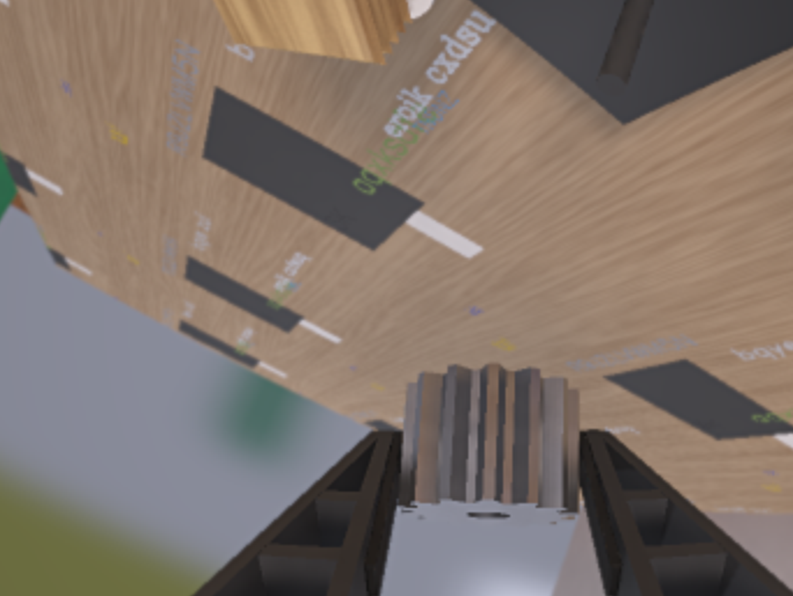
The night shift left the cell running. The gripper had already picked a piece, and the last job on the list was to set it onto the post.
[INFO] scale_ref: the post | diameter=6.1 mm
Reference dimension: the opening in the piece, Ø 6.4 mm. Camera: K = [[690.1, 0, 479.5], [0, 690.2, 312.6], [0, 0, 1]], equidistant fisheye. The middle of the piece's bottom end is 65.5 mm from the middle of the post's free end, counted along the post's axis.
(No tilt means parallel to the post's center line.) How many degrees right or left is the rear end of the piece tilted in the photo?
17° right.
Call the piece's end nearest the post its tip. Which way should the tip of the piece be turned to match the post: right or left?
Right
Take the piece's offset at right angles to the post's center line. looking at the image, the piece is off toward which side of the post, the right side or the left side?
the left side
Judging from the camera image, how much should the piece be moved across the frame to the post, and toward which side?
1.2 mm toward the right
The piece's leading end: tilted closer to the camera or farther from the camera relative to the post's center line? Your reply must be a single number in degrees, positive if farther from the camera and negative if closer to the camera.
4
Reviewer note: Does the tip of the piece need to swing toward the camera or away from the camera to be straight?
The tip needs to swing 4° toward the camera.
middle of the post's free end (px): (611, 85)
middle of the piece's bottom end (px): (492, 394)
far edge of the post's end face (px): (607, 94)
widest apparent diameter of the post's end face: 31 px
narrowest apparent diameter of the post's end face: 21 px
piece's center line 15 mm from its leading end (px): (488, 491)
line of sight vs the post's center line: 47°
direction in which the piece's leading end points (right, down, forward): [0.04, -0.90, 0.43]
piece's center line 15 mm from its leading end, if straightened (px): (458, 486)
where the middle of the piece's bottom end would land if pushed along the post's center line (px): (605, 83)
